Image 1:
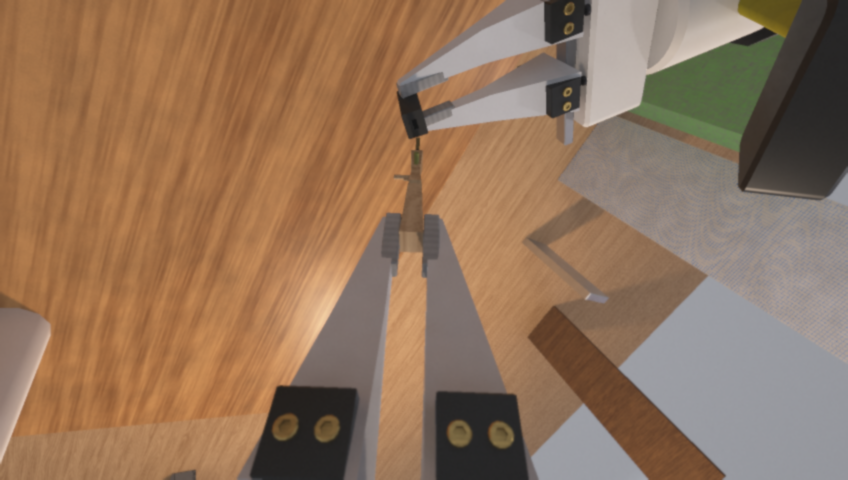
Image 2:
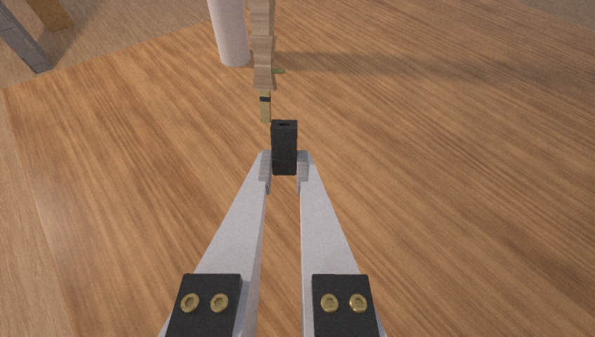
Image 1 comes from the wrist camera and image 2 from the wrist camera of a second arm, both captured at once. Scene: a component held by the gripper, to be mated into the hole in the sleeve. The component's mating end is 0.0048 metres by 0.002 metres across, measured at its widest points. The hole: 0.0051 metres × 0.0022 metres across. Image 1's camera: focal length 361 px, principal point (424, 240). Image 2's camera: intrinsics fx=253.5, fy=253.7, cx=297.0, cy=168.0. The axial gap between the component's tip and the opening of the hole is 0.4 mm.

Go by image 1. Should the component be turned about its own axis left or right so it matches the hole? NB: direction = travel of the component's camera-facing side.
left
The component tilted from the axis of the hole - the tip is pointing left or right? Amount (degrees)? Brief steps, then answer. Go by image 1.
Tip at (418, 141)
50 mm back along its center line: (413, 208)
If it were straight, that would be at (433, 204)
The difference has a component of 20.5 px left
At about 2.51 px/mm, that's 20.5 / 2.51 = 8.2 mm
Its rear end leans asin(8.2 / 50) = 9° that way, so its tip points right
=> right, 9°
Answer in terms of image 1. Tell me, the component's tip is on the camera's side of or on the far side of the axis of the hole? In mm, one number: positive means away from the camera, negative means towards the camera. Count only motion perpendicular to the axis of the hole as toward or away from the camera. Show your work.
Image 1: tip at (418, 141), hole at (415, 124)
Image 2: tip at (266, 122), hole at (284, 124)
Let g be the gap along the axis, d the offset away from image 1's camera, and s the offset to the right in image 1
s ≈ -0.6 mm
In image 1 it looks 8.2 mm out along the axis: 0.46 g + 0.89 d = 8.2
In image 2 it looks 1.0 mm out along the axis: 0.89 g + 0.04 d - 0.46 s = 1.0
Solving: g = 0.4 mm, d = 9.0 mm
=> 9.0
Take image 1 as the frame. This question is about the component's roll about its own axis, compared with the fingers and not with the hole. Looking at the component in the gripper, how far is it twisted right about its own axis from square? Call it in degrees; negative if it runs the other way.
0
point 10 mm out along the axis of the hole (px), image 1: (417, 134)
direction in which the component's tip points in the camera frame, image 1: [0.03, -0.72, 0.69]
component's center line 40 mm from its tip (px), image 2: (263, 30)
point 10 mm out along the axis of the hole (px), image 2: (283, 105)
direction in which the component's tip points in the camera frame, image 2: [-0.03, 0.88, 0.47]
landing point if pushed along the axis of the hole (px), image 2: (266, 123)
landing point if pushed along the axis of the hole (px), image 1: (418, 141)
